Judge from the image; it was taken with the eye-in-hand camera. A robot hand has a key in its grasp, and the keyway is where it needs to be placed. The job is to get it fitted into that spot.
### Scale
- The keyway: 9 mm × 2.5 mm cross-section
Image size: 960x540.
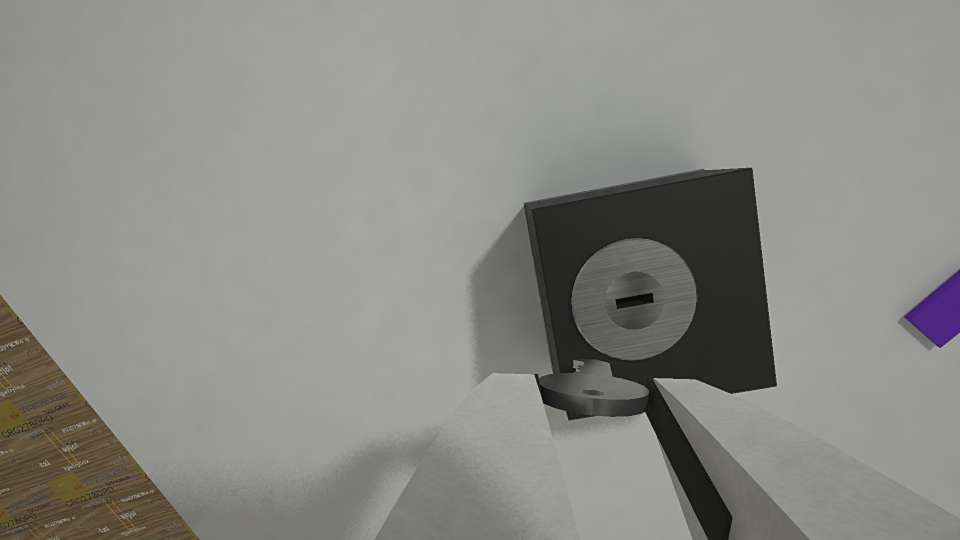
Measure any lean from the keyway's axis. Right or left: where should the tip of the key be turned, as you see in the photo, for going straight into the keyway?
left
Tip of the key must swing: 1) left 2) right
1
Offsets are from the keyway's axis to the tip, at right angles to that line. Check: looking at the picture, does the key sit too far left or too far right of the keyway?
Too far left
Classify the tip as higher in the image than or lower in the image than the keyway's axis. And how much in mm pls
14.1 mm lower
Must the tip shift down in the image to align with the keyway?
No
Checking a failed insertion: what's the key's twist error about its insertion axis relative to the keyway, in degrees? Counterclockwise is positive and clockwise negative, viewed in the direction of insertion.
-13°
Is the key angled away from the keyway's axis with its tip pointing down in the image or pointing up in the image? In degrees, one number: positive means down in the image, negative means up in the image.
8
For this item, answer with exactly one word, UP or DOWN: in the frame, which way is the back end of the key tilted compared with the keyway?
UP
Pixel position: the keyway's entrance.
[634, 300]
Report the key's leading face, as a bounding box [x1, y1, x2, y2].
[584, 358, 596, 367]
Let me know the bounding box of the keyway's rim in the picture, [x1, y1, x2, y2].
[615, 292, 653, 309]
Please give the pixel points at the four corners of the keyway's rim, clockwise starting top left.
[615, 299], [652, 292], [653, 302], [616, 309]
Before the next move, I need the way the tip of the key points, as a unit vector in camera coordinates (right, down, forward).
[0.19, -0.01, 0.98]
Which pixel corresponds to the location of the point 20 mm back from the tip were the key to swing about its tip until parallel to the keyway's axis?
[607, 395]
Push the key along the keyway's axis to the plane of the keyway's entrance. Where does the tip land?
[587, 356]
